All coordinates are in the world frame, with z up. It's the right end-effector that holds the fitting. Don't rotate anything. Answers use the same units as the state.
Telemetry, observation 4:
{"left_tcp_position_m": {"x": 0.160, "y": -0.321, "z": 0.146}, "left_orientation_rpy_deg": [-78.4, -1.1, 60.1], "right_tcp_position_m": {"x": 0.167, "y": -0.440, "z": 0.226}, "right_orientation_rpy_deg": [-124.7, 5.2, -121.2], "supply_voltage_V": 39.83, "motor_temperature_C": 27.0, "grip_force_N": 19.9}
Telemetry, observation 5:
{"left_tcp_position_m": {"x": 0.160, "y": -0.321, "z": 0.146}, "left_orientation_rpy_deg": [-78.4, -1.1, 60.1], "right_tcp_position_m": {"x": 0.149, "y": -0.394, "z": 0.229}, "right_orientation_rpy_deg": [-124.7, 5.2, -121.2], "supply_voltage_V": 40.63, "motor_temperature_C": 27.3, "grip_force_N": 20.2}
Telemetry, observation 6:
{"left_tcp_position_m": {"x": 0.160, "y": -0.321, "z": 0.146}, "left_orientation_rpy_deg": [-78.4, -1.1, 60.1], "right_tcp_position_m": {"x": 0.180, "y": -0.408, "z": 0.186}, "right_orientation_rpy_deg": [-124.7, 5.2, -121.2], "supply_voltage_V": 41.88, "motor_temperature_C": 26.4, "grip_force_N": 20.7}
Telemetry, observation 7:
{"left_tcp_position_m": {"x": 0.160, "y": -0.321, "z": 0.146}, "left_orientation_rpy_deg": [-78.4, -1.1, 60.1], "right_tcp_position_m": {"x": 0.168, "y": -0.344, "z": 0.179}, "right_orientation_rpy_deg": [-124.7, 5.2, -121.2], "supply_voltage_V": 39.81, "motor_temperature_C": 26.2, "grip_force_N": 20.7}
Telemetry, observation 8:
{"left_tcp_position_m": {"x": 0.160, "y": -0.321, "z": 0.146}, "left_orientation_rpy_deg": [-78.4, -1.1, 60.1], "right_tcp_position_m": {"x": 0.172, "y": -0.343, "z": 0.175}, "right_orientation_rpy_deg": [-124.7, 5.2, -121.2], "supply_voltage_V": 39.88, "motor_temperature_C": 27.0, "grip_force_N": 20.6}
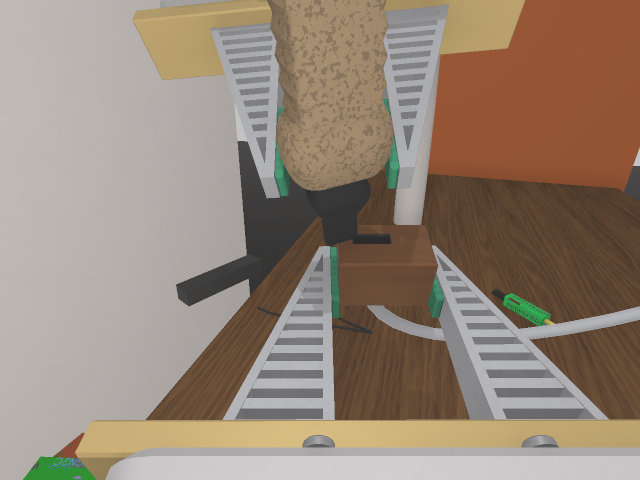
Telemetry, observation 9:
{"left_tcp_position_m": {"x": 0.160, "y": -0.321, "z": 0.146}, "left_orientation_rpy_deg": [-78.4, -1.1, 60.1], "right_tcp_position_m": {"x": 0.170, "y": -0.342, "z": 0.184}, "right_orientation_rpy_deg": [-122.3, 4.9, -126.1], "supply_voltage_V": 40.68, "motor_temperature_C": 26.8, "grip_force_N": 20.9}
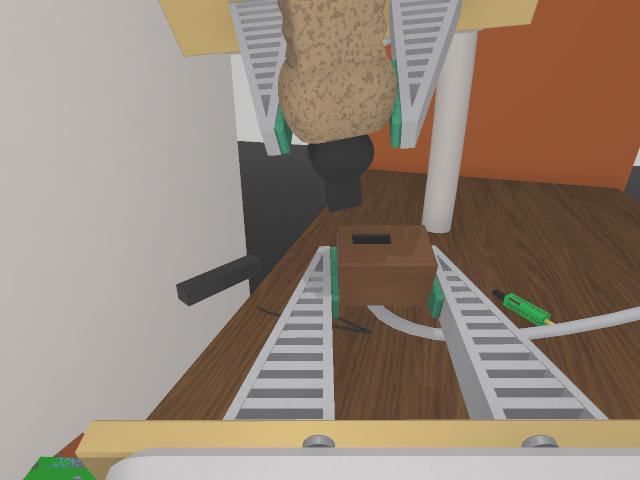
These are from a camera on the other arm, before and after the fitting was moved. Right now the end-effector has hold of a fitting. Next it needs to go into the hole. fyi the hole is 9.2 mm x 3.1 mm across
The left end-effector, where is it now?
{"x": 0.160, "y": -0.321, "z": 0.146}

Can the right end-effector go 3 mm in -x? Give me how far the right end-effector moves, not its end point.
{"x": -0.003, "y": 0.000, "z": 0.000}
